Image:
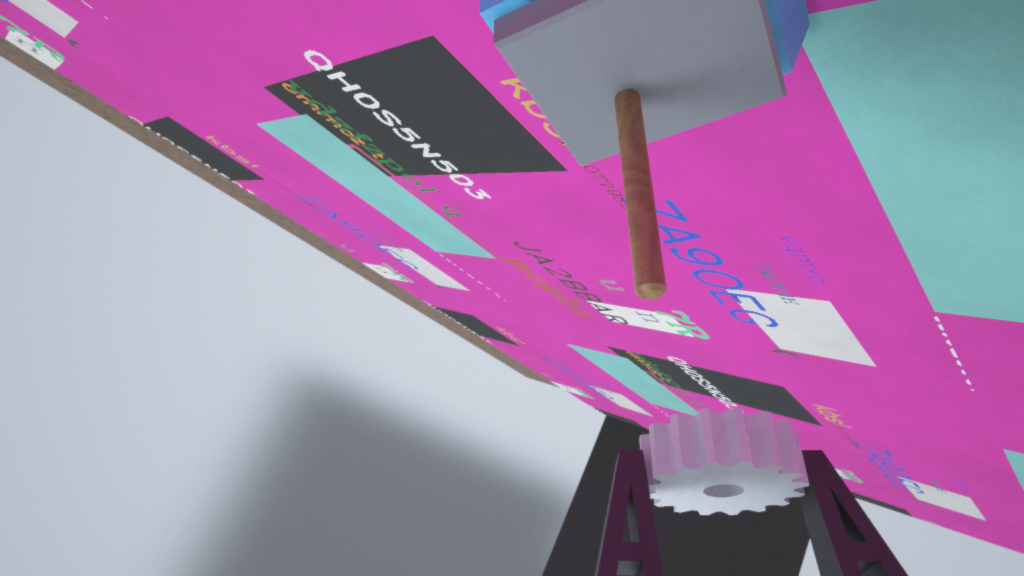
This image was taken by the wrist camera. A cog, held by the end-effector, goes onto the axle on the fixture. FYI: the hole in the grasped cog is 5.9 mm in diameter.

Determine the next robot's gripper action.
Tilt the cog's rear end 6.9° further from the camera, pivoting on its leading end. Shift the cog 7.0 mm to the left and 3.5 mm nearer to the camera. Then push it straight on.
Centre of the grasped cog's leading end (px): (716, 440)
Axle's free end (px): (651, 294)
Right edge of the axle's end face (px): (662, 293)
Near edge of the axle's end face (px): (650, 290)
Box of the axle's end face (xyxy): [640, 289, 662, 299]
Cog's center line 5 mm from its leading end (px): (720, 471)
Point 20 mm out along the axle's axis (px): (665, 405)
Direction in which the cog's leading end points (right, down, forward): [0.05, -0.80, 0.60]
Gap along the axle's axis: 25.2 mm
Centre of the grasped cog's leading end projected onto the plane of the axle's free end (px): (693, 299)
